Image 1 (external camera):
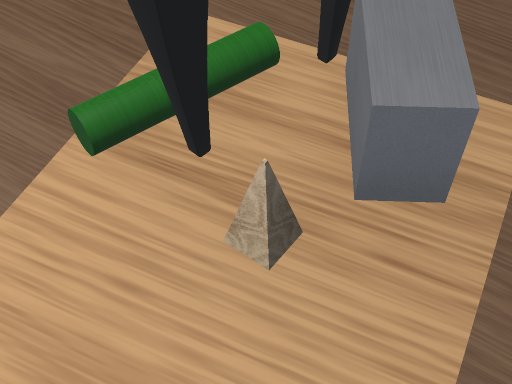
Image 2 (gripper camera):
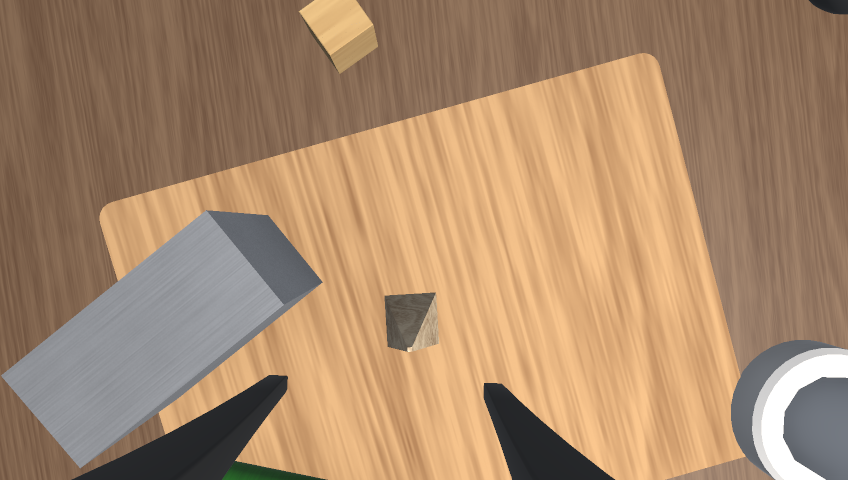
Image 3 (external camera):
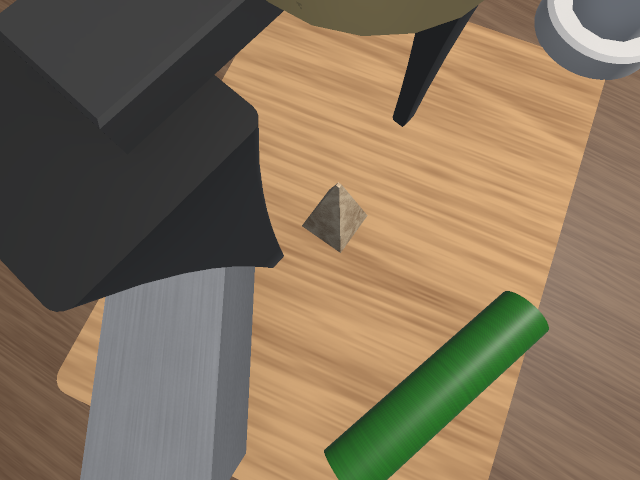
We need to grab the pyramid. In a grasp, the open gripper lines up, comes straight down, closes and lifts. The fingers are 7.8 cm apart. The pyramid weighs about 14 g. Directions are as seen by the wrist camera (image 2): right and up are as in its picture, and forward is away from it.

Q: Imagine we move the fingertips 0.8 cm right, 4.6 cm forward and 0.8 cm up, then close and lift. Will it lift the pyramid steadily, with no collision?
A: Yes.
